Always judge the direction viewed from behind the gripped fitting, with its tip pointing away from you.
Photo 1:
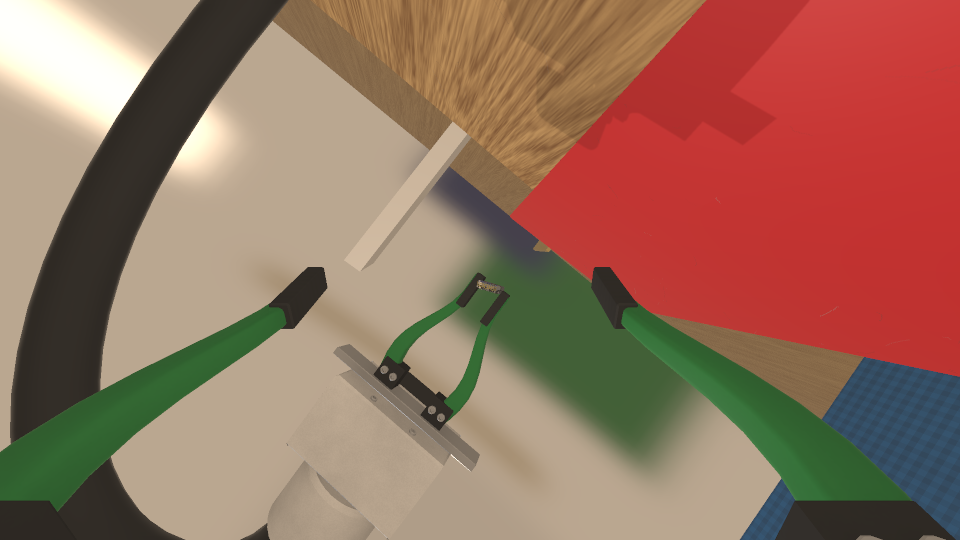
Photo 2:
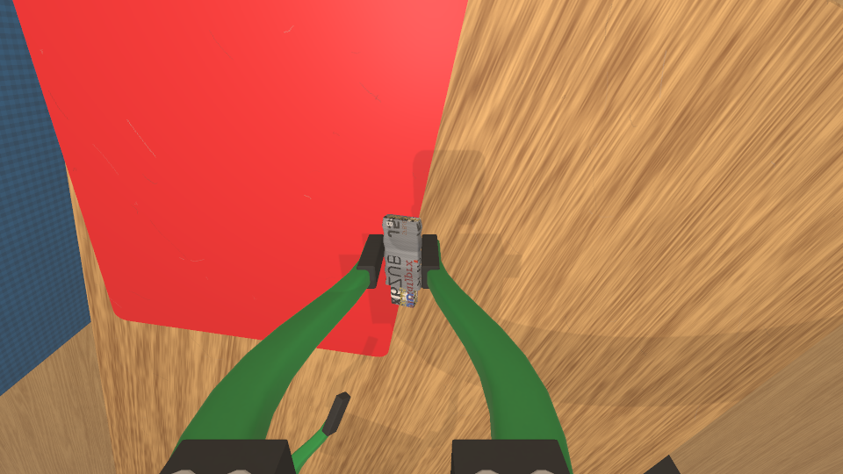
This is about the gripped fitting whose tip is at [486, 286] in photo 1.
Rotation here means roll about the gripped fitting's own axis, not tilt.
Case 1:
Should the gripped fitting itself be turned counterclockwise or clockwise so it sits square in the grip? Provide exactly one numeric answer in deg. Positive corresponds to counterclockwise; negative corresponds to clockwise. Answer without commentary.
+20
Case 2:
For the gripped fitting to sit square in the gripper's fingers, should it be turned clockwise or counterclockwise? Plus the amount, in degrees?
Counterclockwise, 20 degrees
